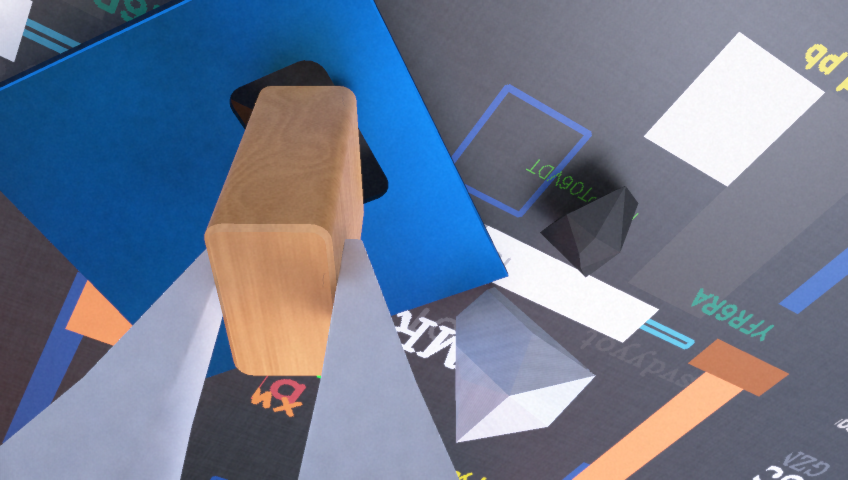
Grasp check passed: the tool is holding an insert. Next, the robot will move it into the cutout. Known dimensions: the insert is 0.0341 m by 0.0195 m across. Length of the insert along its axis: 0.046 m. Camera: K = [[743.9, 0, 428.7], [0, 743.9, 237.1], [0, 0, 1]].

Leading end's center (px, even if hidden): x=314, y=156
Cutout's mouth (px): x=312, y=146
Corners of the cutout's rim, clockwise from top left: x=221, y=95, x=316, y=53, x=395, y=192, x=309, y=224
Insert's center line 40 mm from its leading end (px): x=284, y=283
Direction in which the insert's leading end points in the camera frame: [0.01, -0.62, 0.78]
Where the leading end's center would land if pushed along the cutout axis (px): x=315, y=153
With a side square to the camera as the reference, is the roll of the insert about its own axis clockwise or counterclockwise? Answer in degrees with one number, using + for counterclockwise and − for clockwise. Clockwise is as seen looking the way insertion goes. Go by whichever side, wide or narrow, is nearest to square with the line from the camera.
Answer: 16
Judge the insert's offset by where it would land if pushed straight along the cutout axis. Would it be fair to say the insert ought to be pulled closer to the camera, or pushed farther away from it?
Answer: pulled
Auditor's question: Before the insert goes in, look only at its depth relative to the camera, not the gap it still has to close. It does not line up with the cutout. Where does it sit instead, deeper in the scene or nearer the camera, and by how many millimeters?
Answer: Deeper in the scene, 1.6 mm
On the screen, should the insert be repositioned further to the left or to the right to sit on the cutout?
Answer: It should be repositioned further to the left.
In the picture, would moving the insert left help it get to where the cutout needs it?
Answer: Yes
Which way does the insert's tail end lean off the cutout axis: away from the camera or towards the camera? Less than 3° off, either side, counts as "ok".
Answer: ok
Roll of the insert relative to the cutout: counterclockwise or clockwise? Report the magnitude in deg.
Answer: Clockwise, 23°
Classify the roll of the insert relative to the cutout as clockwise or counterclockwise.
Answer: Clockwise
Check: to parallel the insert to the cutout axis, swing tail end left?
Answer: No
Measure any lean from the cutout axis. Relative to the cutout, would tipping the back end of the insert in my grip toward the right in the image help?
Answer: Yes
